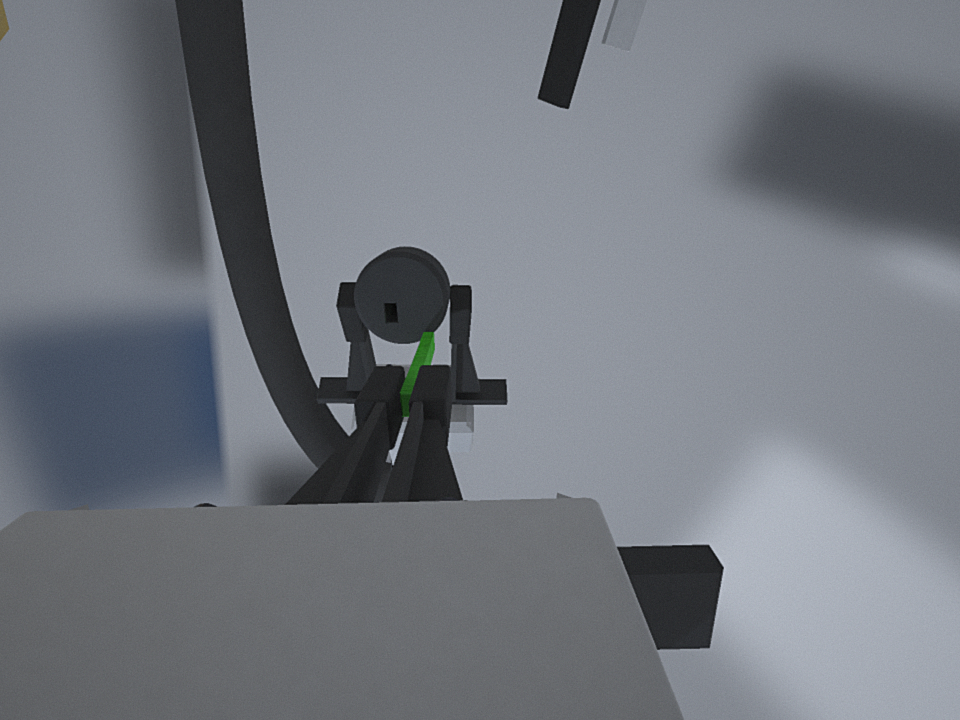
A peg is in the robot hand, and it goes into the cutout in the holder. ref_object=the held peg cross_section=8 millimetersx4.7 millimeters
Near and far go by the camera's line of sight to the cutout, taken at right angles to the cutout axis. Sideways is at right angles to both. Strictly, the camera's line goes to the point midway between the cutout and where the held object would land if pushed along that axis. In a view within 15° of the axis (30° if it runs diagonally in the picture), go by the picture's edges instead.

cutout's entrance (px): (391, 312)
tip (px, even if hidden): (429, 340)
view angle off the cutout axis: 16.4 deg
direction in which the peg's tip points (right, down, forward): [-0.01, -0.31, 0.95]
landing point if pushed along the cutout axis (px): (429, 340)
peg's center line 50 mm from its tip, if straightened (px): (416, 381)

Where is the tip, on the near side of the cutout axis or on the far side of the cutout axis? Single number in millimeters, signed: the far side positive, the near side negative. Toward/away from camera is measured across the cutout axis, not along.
+3.9

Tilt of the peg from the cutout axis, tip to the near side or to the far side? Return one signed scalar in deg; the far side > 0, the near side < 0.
+0.8

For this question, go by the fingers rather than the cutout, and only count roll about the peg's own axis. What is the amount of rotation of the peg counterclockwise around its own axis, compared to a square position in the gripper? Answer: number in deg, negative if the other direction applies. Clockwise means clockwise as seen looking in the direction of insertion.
0.0

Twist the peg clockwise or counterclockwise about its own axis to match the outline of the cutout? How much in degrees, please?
counterclockwise, 0.3 deg

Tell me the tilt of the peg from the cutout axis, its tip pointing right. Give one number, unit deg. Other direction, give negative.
+0.4
